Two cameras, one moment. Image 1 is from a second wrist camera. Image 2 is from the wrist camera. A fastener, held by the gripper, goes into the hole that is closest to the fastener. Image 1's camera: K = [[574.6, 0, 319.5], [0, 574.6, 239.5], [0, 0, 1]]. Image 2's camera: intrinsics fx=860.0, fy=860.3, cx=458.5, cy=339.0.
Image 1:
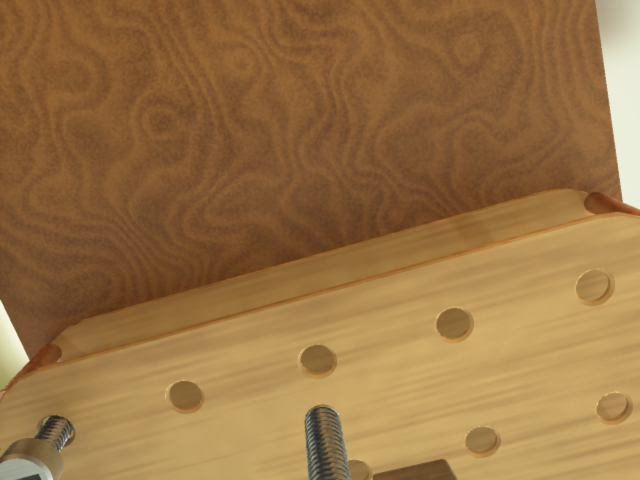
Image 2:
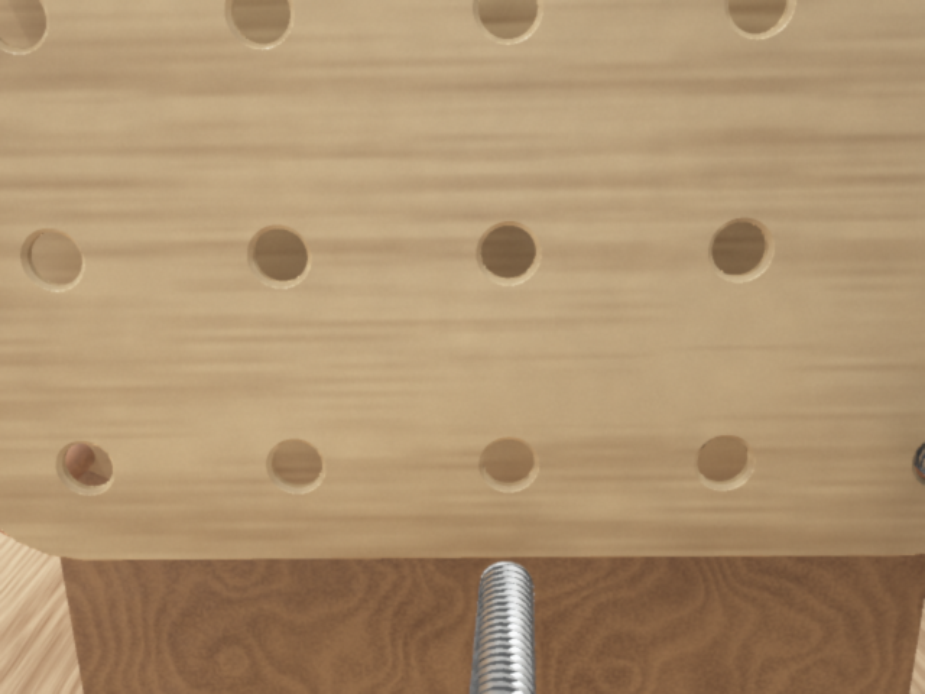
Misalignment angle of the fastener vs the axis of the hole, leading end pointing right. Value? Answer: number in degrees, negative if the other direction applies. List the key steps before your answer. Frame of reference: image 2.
Leading end at (506,583)
10 mm back along its center line: (504,642)
If it were straight, that would be at (509,641)
The difference has a component of 5.3 px left
At about 10.3 px/mm, that's 5.3 / 10.3 = 0.5 mm
Its back end leans asin(0.5 / 10) = 3° that way, so its leading end points right
So: 3
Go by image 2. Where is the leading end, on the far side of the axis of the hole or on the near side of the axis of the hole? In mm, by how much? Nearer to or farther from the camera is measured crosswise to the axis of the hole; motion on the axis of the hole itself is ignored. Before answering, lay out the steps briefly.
Image 2: leading end at (506,583), hole at (509,464)
Image 1: leading end at (322,419), hole at (317,361)
Let g be the gap along the axis, d the offset away from image 2's camera, and s the offset to the right in image 2
s ≈ -1.3 mm
In image 2 it looks 12.7 mm out along the axis: 0.43 g + 0.9 d + 0.01 s = 12.7
In image 1 it looks 9.3 mm out along the axis: 0.48 g - 0.84 d + 0.27 s = 9.3
Solving: g = 24.4 mm, d = 2.5 mm
So: 2.5 mm to the far side
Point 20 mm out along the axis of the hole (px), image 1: (319,417)
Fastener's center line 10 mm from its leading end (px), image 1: (327,458)
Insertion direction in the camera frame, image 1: [-0.02, -0.28, 0.96]
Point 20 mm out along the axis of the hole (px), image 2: (515,541)
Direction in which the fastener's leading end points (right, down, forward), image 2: [0.07, -0.29, 0.95]
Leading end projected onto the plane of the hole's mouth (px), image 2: (500,481)
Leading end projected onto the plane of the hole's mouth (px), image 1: (319,349)
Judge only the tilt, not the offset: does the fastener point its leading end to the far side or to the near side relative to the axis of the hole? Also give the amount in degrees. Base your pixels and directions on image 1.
1° to the far side
